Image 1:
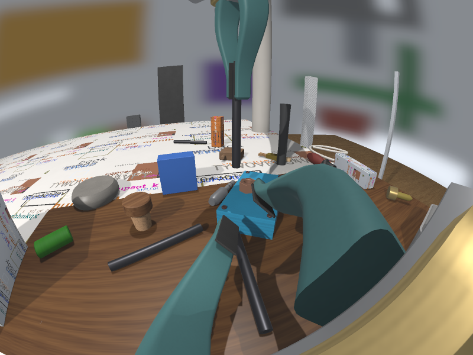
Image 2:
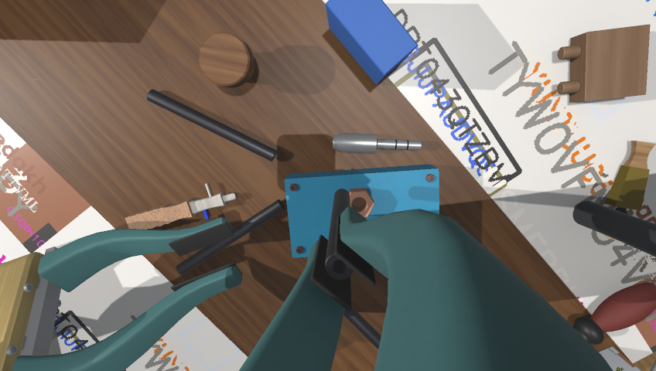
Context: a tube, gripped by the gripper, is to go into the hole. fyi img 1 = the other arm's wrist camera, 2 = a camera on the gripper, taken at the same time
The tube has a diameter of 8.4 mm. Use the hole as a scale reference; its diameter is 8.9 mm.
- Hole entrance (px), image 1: x=248, y=181
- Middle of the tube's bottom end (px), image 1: x=236, y=166
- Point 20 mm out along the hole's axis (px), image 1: x=248, y=163
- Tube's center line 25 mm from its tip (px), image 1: x=236, y=142
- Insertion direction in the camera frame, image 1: [-0.01, 0.91, 0.42]
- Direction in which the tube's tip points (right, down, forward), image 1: [-0.01, 0.91, 0.42]
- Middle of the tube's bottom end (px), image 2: x=341, y=196
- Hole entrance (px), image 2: x=359, y=204
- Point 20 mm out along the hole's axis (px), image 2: x=360, y=213
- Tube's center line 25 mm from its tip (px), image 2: x=341, y=207
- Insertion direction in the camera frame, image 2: [0.05, -0.19, 0.98]
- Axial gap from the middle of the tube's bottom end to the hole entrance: 18.6 mm
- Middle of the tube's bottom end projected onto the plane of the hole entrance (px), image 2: x=342, y=189
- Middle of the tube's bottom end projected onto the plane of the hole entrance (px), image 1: x=236, y=183
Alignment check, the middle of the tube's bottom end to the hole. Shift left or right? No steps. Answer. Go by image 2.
Right
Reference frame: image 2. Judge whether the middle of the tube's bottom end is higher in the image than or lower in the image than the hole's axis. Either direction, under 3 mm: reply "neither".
Higher
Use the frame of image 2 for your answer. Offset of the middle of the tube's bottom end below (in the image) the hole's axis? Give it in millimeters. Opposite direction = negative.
-9.5
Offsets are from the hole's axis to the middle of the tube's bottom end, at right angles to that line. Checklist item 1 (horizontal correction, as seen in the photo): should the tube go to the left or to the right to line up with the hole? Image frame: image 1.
Right
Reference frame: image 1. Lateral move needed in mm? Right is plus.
12.4 mm
